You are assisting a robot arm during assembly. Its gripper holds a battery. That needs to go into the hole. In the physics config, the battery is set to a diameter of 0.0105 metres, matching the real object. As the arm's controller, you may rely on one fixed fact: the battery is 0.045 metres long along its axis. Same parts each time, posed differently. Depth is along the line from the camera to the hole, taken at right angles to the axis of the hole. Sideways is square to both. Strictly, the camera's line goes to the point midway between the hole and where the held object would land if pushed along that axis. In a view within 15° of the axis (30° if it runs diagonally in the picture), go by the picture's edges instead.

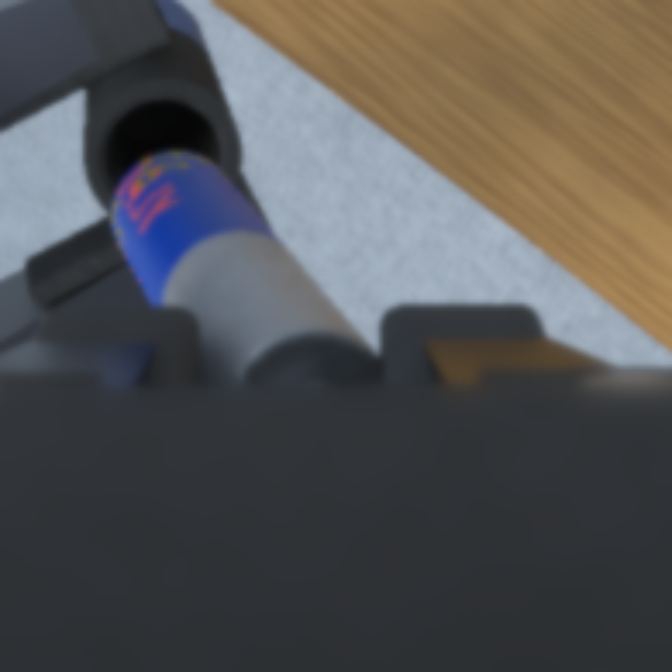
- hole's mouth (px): (163,157)
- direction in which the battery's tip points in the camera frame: [-0.26, -0.38, 0.89]

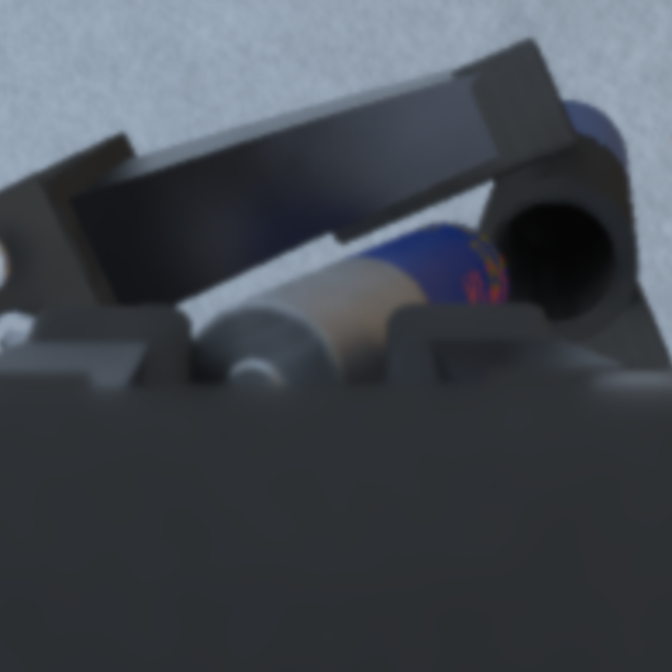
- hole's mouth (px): (554,263)
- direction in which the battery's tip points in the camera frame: [0.33, -0.21, 0.92]

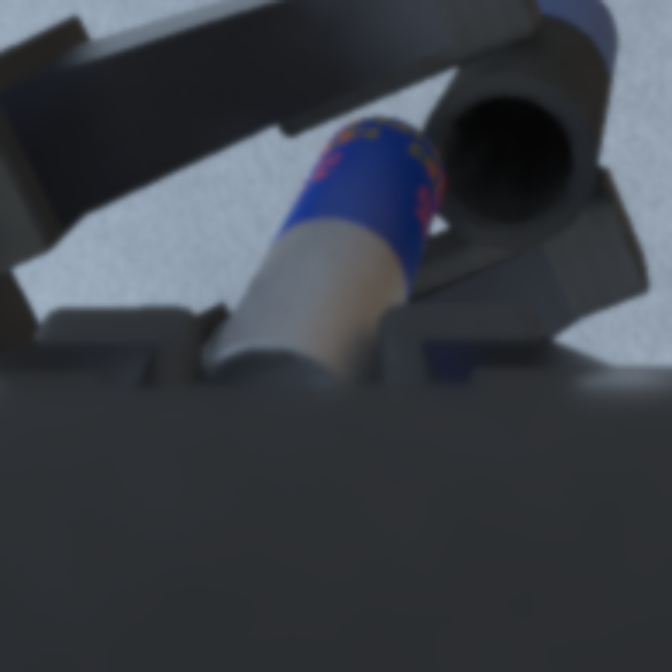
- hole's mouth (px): (506,162)
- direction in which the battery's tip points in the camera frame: [0.18, -0.46, 0.87]

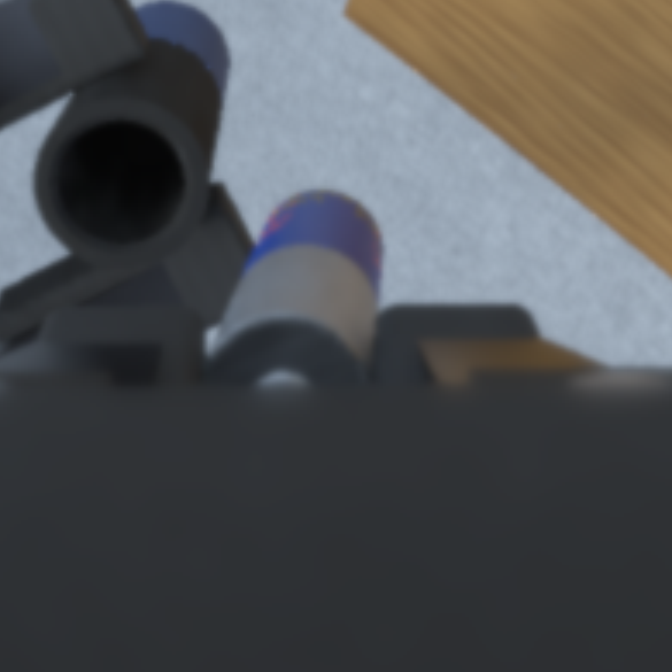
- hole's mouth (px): (120,184)
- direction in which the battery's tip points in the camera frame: [0.05, -0.30, 0.95]
